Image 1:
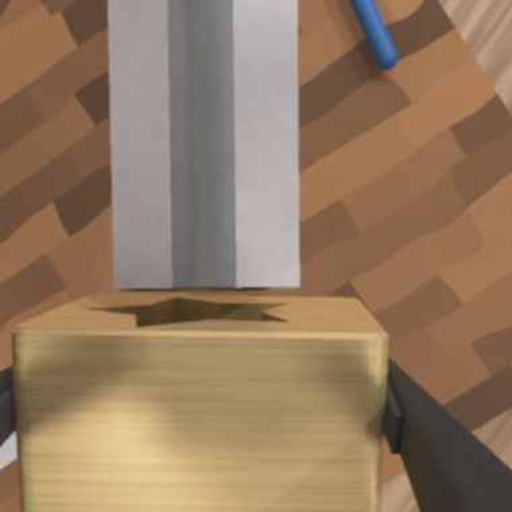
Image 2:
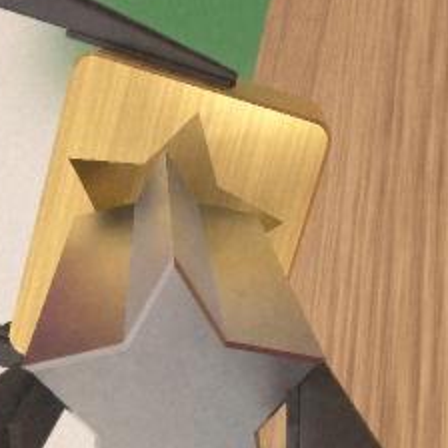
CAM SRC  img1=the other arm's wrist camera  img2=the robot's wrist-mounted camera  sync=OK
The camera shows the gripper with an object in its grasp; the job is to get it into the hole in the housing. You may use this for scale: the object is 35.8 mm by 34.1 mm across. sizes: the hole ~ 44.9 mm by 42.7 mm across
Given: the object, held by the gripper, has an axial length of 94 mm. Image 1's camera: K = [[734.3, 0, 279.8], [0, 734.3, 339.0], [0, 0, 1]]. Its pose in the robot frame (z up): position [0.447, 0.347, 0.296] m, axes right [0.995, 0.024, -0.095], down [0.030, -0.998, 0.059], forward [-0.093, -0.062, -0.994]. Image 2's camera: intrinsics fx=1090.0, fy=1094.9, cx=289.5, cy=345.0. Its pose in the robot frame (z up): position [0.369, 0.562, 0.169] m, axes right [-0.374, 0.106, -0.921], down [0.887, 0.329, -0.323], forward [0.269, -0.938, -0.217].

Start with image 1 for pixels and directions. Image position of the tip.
(210, 291)

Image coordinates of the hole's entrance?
(195, 310)

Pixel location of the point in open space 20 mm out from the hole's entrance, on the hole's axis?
(194, 208)

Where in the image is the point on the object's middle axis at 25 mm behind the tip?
(208, 164)

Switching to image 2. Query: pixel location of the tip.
(166, 243)

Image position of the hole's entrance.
(167, 225)

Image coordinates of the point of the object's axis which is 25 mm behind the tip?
(168, 273)

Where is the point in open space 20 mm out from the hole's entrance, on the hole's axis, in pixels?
(156, 245)

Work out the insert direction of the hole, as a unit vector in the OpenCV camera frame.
[0.00, -0.29, 0.96]

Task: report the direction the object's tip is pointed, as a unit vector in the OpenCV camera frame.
[-0.12, -0.30, 0.95]

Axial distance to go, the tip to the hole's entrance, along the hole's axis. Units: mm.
4 mm

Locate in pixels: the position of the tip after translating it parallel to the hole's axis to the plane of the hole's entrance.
(168, 239)

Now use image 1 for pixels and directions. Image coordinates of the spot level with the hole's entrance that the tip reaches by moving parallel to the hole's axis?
(210, 309)

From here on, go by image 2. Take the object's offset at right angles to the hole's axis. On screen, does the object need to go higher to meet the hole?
Yes

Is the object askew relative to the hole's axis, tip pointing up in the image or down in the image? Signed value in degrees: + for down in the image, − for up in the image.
-1

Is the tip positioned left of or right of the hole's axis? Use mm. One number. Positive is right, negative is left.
0

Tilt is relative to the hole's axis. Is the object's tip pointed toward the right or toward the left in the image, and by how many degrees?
Toward the left, 7°

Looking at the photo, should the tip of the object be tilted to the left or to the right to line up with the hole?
To the right.

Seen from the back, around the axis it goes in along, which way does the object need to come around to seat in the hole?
Clockwise
